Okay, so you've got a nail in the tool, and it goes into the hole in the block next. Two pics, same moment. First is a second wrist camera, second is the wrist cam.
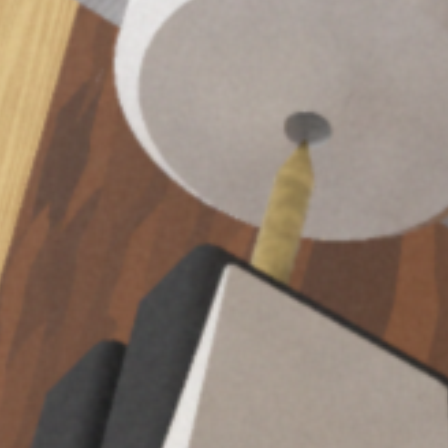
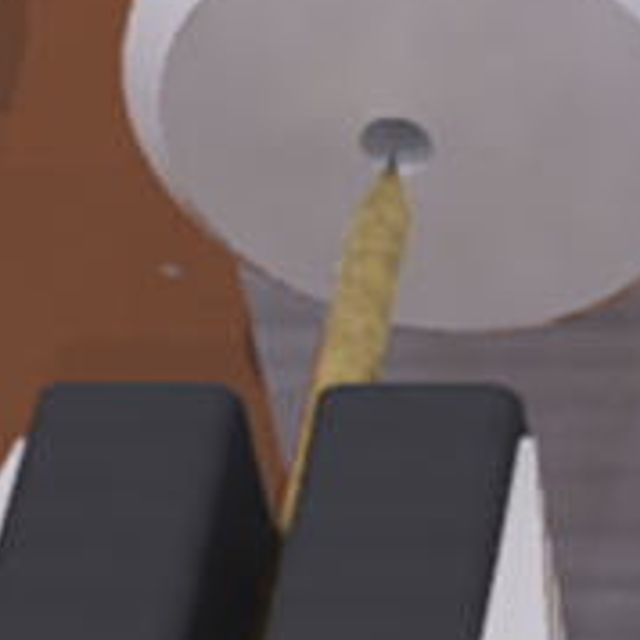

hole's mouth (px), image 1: [307, 129]
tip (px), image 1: [305, 142]
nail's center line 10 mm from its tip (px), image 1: [275, 253]
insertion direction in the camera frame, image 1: [0.00, -0.72, 0.70]
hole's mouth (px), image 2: [396, 145]
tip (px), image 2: [393, 164]
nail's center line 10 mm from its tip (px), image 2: [355, 332]
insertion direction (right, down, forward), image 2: [0.00, -0.72, 0.70]
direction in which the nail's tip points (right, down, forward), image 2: [0.00, -0.68, 0.73]
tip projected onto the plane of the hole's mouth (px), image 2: [397, 144]
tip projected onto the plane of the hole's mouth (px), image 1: [307, 129]
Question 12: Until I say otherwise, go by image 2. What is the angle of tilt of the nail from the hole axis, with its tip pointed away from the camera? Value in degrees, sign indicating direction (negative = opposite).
2
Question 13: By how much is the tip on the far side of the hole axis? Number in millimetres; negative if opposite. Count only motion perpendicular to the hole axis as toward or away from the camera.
0
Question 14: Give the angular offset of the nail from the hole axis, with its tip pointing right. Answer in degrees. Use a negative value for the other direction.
1
